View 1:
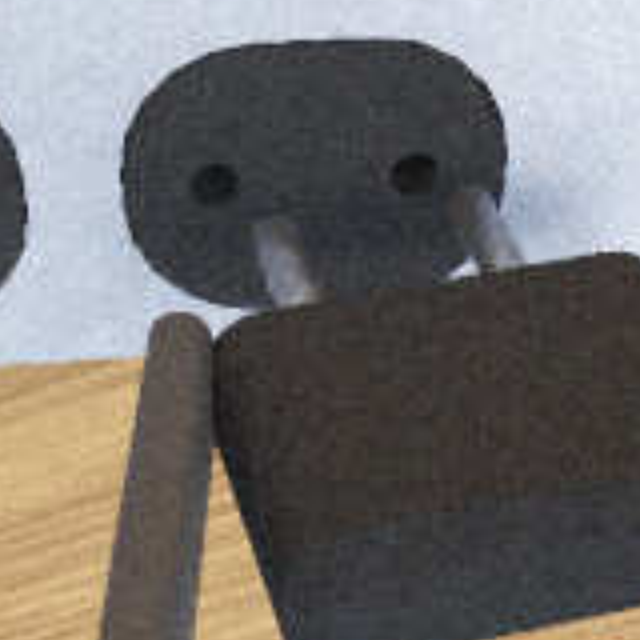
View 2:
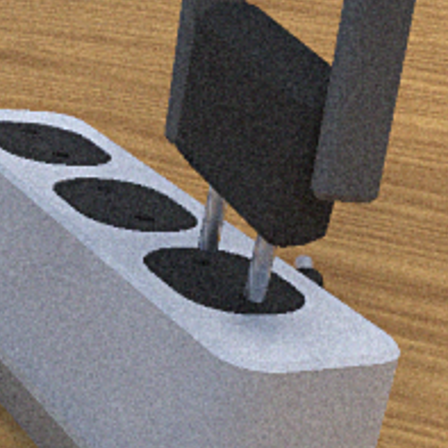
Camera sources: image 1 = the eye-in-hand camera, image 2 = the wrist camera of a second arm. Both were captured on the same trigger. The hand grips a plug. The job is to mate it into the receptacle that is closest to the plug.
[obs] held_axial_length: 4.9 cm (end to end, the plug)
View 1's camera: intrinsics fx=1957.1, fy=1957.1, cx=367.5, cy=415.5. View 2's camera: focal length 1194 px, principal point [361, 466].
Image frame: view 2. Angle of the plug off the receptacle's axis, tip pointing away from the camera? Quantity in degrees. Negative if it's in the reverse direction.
10
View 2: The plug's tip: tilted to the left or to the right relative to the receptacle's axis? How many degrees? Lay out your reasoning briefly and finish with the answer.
Tip at [230, 273]
30 mm back along its center line: [259, 137]
If it were straight, that would be at [256, 127]
The difference has a component of 4.9 px to the right
At about 5.28 px/mm, that's 4.9 / 5.28 = 0.9 mm
Its tail end leans asin(0.9 / 30) = 2° that way, so its tip points to the left
=> 2° left
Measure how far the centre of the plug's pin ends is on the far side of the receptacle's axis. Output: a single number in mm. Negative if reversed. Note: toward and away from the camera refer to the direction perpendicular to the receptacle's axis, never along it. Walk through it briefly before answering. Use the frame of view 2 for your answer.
View 2: tip at [230, 273], receptacle at [224, 279]
View 1: tip at [370, 215], receptacle at [316, 180]
Let g be the gap along the axis, d the offset away from view 2's camera, and s the offset to the right in view 2
s ≈ 0.9 mm
In view 2 it looks 1.4 mm out along the axis: 0.94 g + 0.34 d = 1.4
In view 1 it looks 4.3 mm out along the axis: 0.53 g - 0.59 d - 0.61 s = 4.3
Solving: g = 3.4 mm, d = -5.2 mm
=> -5.2
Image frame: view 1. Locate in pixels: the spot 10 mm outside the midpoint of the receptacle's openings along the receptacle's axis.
[327, 237]
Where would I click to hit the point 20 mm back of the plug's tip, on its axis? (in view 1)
[435, 350]
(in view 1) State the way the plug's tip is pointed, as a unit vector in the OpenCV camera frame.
[-0.28, -0.66, 0.70]
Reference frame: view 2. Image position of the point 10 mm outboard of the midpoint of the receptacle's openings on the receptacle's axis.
[232, 233]
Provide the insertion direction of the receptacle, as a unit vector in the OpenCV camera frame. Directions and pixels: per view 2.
[-0.22, 0.86, 0.46]
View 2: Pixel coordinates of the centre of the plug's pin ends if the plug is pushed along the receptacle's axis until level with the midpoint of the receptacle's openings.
[227, 288]
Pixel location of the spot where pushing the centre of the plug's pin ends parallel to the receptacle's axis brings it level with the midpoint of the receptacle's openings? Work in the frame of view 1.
[365, 196]
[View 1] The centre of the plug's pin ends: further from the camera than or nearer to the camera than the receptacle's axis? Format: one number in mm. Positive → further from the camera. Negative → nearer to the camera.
3.0
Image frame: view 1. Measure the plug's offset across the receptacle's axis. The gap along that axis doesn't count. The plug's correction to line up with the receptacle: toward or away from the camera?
Toward
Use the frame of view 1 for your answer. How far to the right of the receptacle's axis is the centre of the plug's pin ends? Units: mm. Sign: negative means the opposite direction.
4.3
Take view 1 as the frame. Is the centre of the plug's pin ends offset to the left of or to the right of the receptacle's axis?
right
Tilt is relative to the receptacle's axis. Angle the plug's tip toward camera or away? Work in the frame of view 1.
away
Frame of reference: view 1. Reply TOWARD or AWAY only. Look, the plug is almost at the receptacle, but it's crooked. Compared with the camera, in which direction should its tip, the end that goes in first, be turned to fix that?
AWAY
